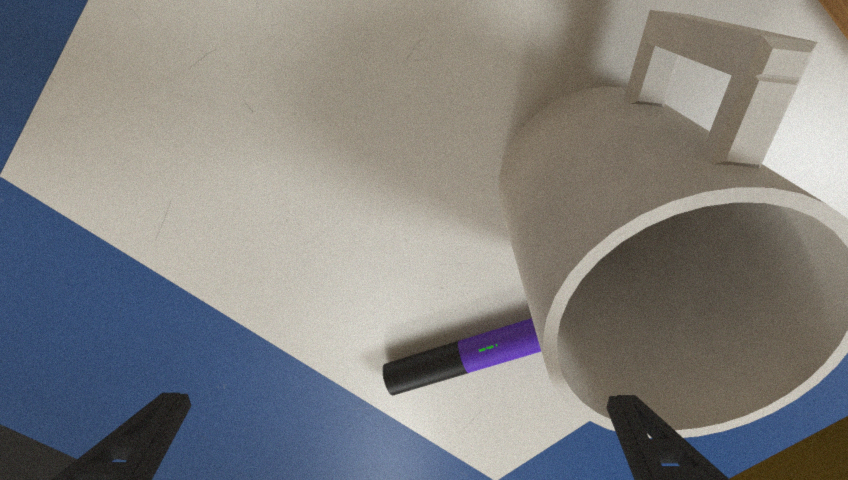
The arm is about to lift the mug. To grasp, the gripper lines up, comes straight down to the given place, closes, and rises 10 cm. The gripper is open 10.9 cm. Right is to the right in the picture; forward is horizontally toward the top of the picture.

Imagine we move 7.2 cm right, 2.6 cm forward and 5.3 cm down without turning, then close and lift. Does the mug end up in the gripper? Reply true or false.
true

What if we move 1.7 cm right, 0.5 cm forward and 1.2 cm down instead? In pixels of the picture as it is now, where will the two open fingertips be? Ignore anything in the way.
(263, 353) and (657, 354)

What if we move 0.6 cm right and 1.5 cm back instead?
(225, 437) and (620, 440)

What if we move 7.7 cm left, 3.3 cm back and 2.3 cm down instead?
(14, 412) and (336, 414)

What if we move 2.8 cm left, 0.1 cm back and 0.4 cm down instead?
(95, 390) and (498, 392)
